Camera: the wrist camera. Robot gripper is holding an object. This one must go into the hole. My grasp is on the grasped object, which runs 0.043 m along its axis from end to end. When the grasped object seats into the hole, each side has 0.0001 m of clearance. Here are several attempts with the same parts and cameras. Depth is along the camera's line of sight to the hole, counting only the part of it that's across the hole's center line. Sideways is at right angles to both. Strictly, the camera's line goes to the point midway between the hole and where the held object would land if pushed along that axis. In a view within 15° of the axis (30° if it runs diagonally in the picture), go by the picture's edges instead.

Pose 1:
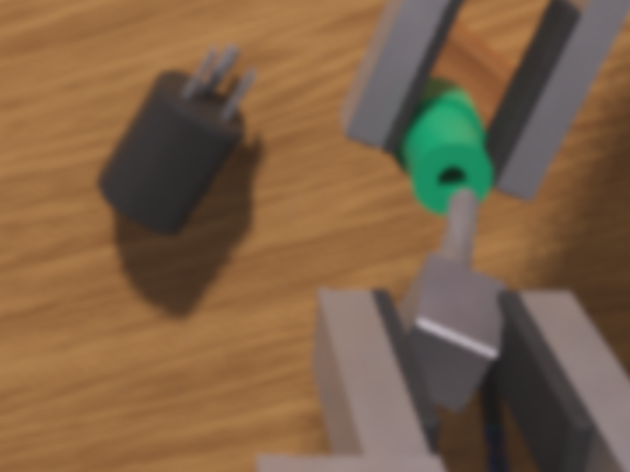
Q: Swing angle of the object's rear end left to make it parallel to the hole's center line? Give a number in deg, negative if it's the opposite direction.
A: -13

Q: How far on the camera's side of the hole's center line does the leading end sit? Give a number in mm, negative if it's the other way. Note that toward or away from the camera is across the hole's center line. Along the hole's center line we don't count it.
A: 1.7
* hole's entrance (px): [452, 179]

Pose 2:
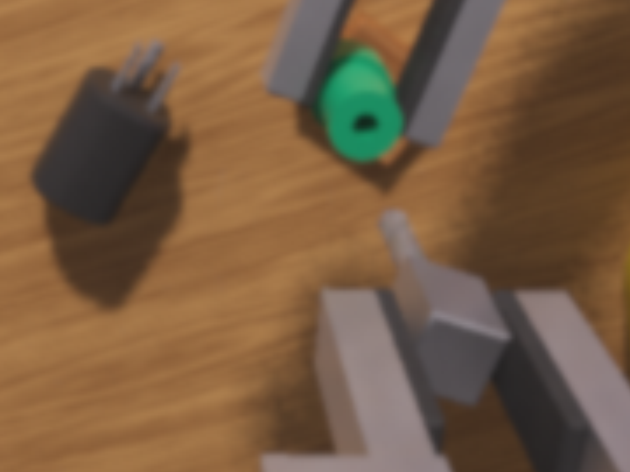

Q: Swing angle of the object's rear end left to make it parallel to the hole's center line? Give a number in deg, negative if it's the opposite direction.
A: 0

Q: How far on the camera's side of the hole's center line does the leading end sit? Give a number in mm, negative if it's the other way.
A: -3.0
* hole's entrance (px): [365, 125]

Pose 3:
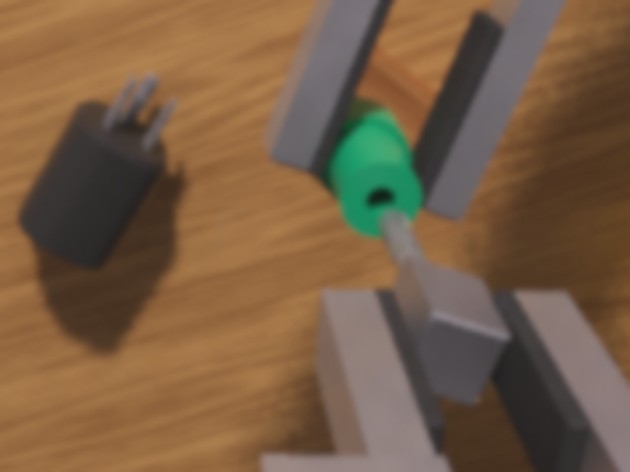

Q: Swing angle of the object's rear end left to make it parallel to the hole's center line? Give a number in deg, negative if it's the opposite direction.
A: 0

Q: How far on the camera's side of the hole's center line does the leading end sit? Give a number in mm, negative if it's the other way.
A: -1.6
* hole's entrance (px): [380, 200]

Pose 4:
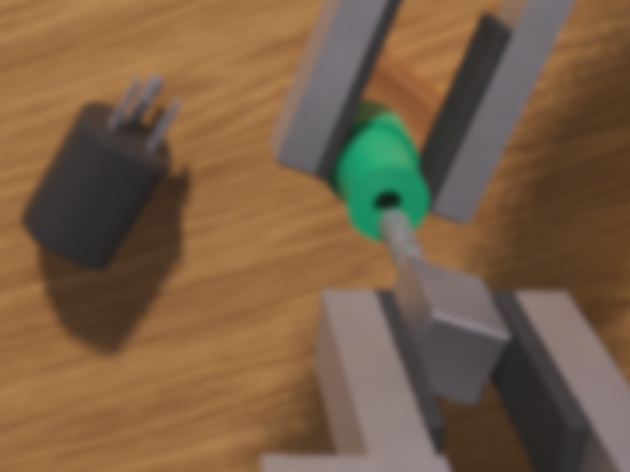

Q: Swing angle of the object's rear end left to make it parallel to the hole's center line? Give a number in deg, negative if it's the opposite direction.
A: 0

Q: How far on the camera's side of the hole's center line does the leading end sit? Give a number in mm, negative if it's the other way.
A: -1.0
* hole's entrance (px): [388, 203]

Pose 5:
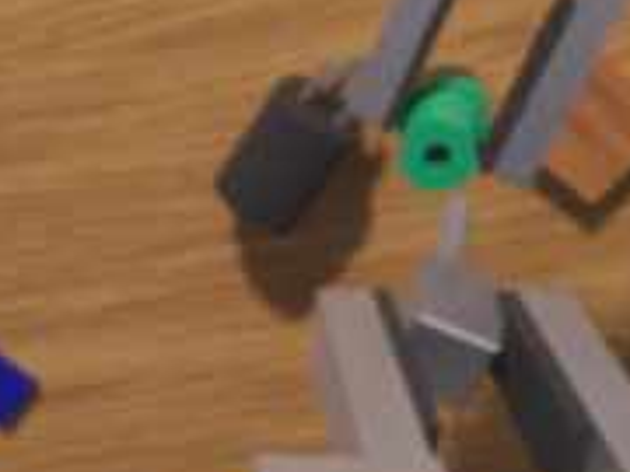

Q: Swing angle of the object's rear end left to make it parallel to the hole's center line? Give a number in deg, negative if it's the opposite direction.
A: 1

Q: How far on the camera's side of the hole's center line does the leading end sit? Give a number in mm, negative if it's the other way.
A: -0.4
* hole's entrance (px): [437, 157]
